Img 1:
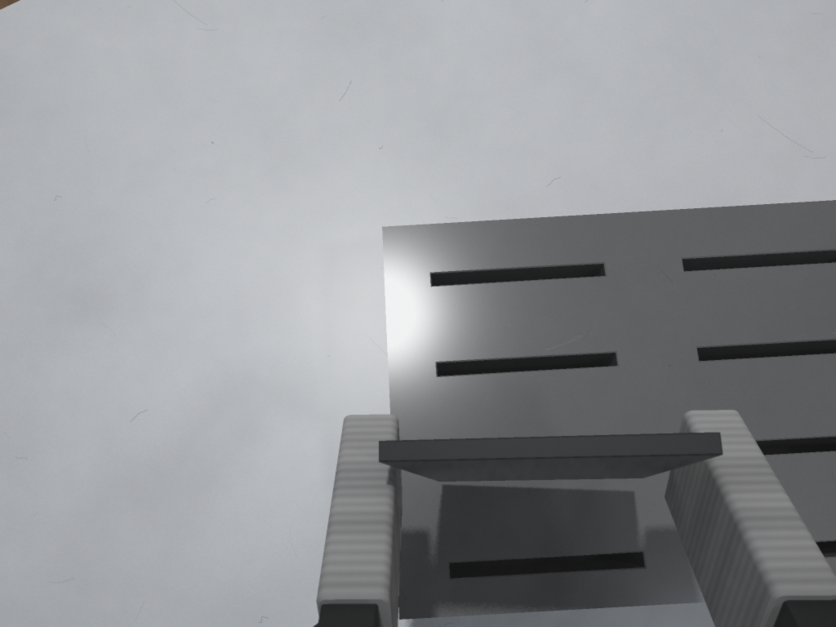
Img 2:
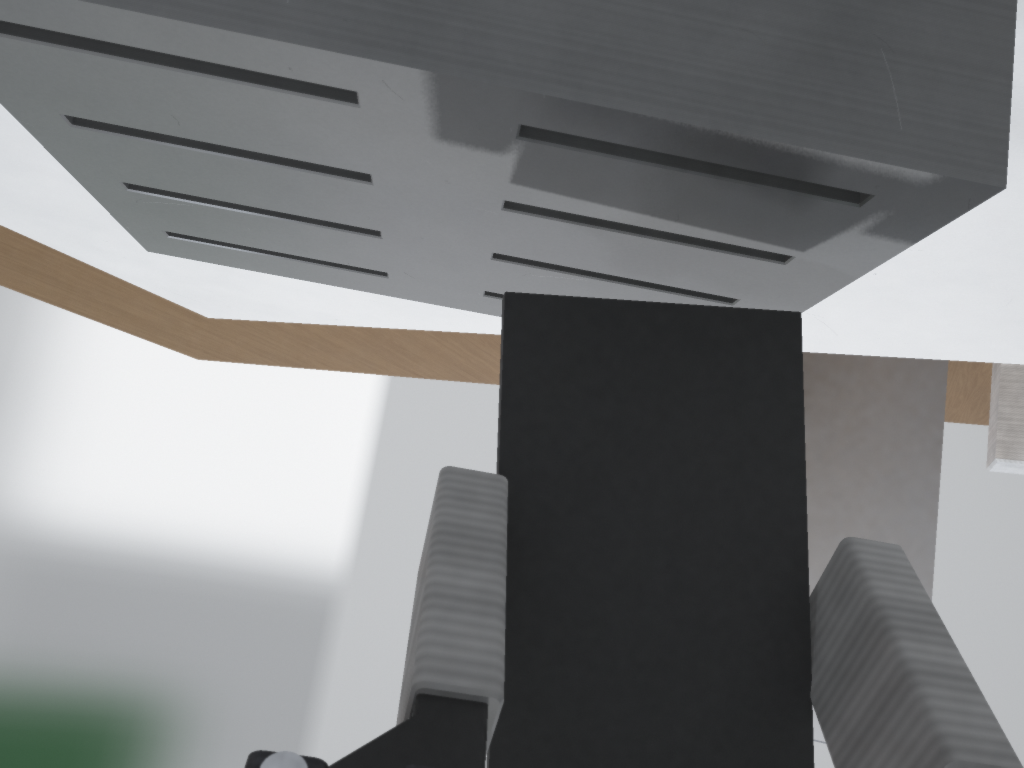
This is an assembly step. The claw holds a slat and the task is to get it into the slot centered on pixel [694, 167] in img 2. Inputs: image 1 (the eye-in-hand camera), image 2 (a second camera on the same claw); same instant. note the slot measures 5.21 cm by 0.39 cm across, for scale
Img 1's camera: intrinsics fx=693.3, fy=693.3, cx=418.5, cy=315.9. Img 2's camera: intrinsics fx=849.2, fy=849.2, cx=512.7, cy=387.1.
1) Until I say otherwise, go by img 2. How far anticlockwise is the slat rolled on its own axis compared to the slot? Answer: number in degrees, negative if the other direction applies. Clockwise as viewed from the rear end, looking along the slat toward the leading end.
-3
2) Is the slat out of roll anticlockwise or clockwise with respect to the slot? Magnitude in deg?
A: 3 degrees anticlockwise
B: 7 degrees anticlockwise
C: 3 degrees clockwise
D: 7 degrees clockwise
C
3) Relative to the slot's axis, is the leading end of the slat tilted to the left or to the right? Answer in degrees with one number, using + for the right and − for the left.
-7
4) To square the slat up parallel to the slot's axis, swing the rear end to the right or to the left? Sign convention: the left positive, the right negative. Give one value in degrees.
7
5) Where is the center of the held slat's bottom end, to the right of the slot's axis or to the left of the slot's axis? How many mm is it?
Left, 3 mm
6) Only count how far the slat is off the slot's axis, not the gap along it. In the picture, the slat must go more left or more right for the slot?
More right
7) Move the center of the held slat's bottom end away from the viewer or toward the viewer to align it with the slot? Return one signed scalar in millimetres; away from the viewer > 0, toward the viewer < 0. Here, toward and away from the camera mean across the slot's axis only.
-23
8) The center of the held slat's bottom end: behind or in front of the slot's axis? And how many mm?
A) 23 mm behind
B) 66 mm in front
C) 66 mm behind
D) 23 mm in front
A
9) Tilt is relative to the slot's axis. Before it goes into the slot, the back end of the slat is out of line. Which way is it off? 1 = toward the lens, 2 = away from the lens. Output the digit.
2
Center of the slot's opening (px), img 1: (546, 565)
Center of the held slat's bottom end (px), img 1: (538, 473)
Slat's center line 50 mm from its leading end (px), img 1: (541, 459)
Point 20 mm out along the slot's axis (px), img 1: (560, 571)
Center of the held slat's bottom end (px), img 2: (653, 304)
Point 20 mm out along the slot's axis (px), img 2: (677, 297)
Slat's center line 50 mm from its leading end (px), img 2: (653, 606)
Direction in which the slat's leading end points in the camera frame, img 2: [0.03, -0.98, 0.17]
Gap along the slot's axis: 14 mm
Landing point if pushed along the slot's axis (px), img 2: (664, 227)
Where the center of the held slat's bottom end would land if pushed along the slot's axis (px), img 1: (531, 476)
